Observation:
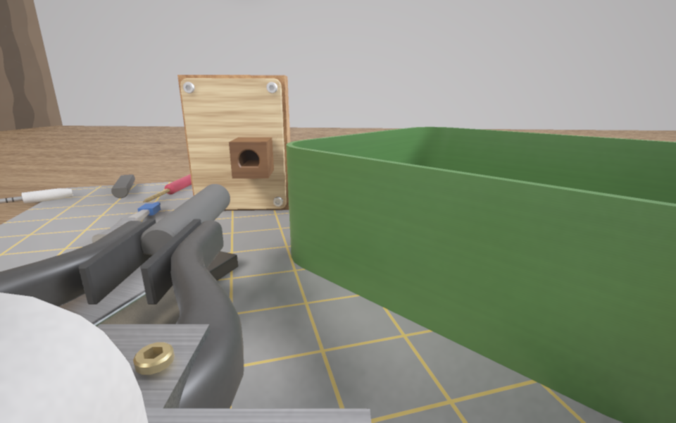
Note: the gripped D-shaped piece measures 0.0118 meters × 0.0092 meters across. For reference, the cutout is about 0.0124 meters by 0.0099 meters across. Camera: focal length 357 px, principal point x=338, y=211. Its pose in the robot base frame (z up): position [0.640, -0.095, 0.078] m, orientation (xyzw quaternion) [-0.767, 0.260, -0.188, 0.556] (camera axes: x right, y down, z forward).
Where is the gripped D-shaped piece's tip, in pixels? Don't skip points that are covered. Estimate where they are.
x=216, y=197

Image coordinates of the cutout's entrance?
x=248, y=160

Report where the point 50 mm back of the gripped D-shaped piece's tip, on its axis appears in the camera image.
x=160, y=246

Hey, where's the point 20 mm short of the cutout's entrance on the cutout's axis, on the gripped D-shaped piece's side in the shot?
x=241, y=167

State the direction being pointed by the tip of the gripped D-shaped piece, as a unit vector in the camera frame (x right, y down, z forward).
[0.00, -0.32, 0.95]

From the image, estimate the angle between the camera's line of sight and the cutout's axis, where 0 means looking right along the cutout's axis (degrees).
15.2°

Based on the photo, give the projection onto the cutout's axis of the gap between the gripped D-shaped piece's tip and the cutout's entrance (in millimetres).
69 mm

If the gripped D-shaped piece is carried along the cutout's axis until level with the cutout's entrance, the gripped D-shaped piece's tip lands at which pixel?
x=249, y=165

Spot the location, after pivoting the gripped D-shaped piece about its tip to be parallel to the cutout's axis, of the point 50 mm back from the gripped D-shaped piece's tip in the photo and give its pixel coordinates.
x=167, y=245

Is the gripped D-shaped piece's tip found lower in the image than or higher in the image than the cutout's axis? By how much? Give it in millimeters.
lower, 3 mm

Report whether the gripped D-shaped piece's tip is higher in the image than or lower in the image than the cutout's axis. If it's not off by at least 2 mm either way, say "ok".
lower

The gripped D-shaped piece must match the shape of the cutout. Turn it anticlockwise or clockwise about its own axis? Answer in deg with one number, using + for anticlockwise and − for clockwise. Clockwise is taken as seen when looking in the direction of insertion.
8.7

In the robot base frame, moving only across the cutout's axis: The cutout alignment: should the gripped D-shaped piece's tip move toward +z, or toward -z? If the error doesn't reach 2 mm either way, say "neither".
+z

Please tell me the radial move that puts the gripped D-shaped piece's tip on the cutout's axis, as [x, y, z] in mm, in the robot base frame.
[0.1, 0.0, 3.2]

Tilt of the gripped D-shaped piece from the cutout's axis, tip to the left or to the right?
right

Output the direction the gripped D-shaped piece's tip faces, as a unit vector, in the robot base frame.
[0.61, 0.79, 0.01]
